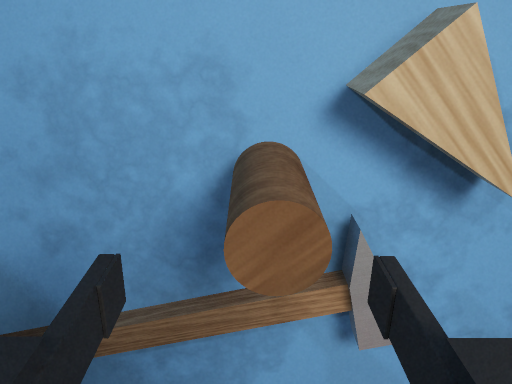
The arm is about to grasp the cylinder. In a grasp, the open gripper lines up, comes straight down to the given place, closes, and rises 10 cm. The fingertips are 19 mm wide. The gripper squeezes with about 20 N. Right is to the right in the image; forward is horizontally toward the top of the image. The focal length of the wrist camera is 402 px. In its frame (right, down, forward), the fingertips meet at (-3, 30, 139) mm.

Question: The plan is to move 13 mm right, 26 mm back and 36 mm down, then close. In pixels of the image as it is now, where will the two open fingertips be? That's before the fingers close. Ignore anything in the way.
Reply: (183, 281) and (371, 282)

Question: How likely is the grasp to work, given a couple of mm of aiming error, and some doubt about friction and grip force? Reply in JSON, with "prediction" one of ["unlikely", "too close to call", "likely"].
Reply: {"prediction": "unlikely"}

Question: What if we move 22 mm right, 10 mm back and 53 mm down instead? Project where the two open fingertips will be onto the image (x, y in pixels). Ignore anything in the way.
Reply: (206, 233) and (383, 234)

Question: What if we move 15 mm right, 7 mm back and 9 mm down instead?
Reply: (172, 278) and (400, 280)
